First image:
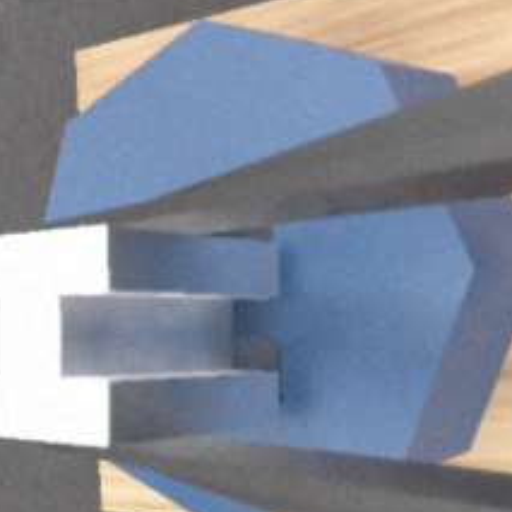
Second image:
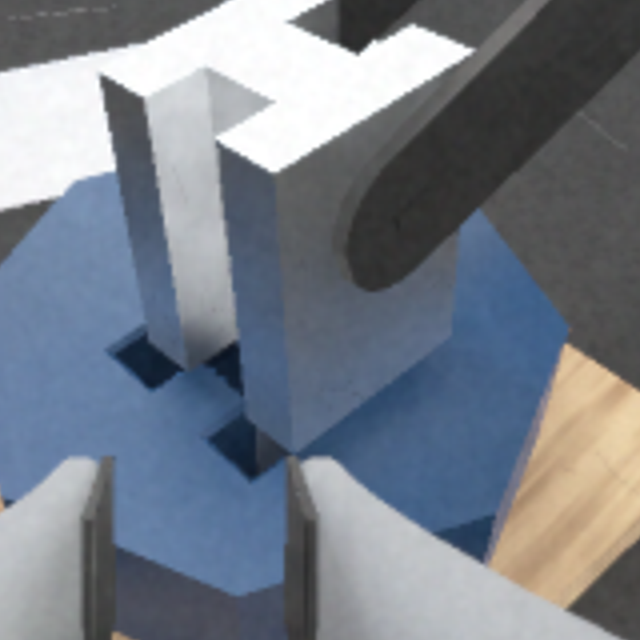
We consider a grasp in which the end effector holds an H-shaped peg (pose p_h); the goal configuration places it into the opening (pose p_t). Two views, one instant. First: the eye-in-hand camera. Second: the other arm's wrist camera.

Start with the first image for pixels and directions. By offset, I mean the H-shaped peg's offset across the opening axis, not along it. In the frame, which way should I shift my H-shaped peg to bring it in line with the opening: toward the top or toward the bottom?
top
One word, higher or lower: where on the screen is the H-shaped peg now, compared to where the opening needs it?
lower
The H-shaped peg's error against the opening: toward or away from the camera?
Toward
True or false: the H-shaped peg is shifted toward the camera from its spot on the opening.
True
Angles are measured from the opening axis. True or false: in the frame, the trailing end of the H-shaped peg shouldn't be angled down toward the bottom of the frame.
False
